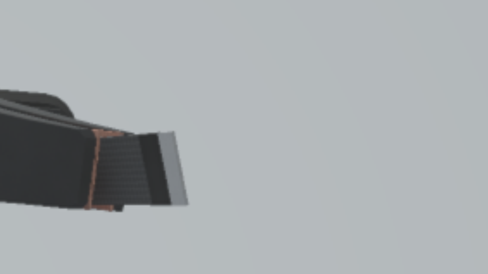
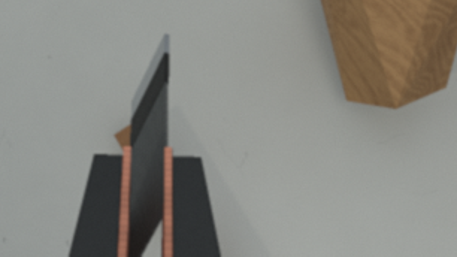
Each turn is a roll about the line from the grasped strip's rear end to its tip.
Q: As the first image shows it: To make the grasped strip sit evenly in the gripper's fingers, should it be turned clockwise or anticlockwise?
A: Clockwise
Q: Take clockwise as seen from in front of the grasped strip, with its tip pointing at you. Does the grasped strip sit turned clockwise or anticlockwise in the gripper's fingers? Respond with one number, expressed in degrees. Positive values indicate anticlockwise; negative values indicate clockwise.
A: +19
